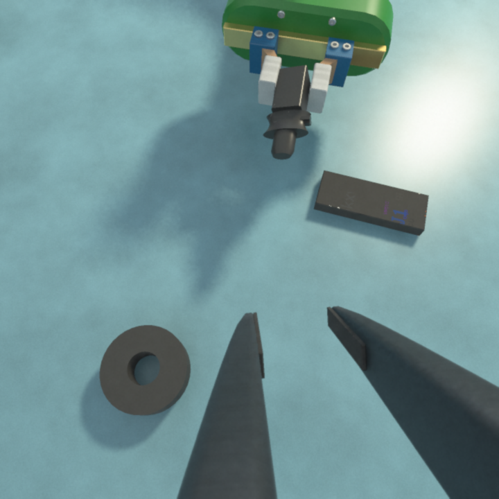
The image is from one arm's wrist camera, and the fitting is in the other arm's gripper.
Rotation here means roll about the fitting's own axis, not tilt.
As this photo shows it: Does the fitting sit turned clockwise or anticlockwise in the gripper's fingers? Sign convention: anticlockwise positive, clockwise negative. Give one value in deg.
+18
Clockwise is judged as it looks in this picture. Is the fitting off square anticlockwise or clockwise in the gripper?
Anticlockwise
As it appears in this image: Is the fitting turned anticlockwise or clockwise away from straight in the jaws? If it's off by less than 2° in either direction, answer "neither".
Anticlockwise
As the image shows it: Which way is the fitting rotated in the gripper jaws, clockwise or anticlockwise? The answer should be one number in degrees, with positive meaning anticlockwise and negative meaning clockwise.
+18
